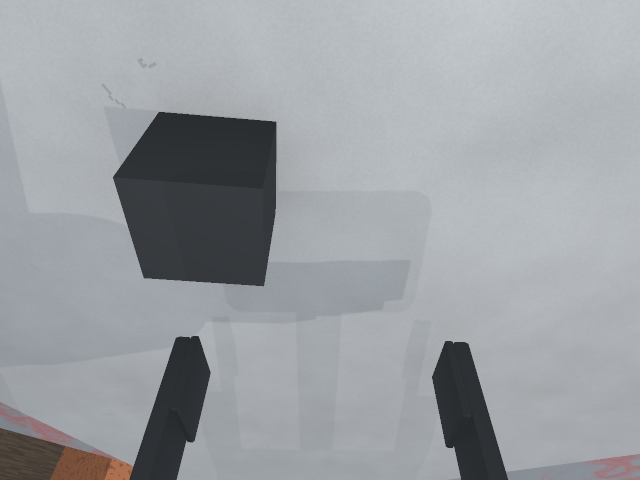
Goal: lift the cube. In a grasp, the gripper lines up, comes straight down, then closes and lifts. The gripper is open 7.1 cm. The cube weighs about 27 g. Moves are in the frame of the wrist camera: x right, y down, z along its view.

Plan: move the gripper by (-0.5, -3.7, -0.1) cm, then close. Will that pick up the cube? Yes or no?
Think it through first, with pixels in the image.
Open fingertips: (187, 232) and (420, 236)
Their height above the table: 0.9 cm
Way in: a finger hits the cube at (162, 278).
Answer: No
